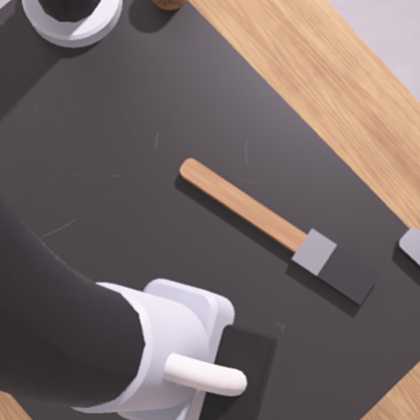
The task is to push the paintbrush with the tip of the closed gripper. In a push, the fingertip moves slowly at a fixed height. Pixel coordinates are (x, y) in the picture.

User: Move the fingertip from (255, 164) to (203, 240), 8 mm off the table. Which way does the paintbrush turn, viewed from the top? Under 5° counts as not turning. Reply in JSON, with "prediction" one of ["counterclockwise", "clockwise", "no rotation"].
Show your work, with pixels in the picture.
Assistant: In the picture, it goes mostly down.
The center of mass is at (288, 235).
The push's line passes left of the center of mass.
Pushing down, left of the center of mass, turns it counterclockwise.
Answer: {"prediction": "counterclockwise"}
